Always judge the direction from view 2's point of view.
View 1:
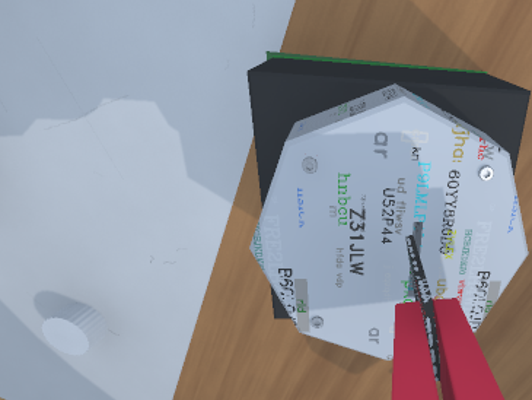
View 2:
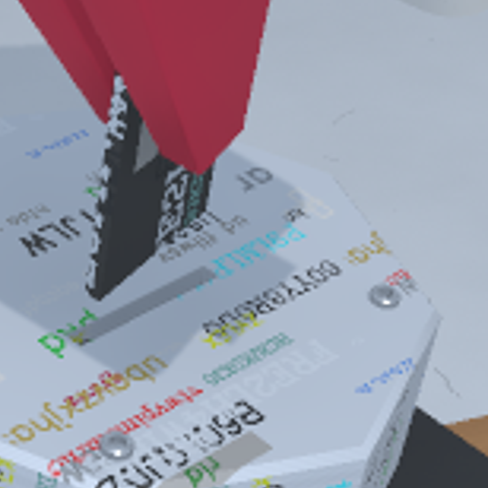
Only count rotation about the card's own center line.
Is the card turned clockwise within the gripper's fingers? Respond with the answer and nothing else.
No
